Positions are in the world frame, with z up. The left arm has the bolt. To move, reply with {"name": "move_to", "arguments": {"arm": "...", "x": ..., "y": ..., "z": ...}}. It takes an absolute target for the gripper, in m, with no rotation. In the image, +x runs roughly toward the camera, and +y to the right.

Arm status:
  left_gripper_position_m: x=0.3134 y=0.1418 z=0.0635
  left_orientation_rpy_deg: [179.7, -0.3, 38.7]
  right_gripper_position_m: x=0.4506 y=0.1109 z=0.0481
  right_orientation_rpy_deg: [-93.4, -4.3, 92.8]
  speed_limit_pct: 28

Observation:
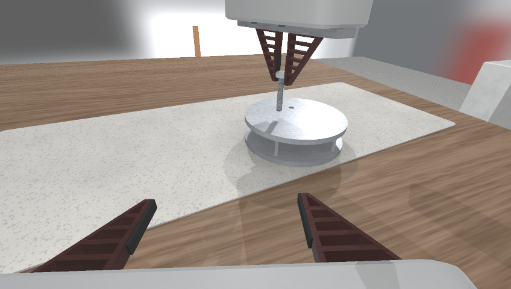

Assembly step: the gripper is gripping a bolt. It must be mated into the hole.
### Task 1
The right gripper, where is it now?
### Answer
x=0.4506 y=0.1109 z=0.0481

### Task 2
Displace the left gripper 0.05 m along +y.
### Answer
{"name": "move_to", "arguments": {"arm": "left", "x": 0.3134, "y": 0.1918, "z": 0.0635}}

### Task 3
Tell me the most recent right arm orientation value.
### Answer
[-93.4, -4.3, 92.8]
